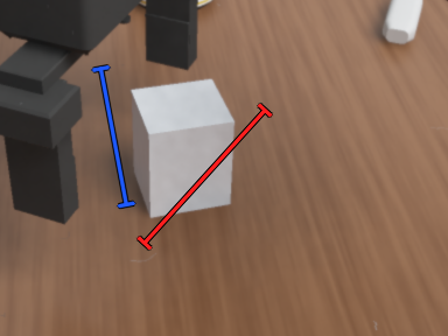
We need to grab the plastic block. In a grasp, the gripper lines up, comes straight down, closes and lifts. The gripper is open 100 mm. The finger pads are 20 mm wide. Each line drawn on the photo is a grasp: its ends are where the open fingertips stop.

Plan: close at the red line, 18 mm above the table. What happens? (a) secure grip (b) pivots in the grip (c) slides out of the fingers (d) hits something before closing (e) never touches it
c
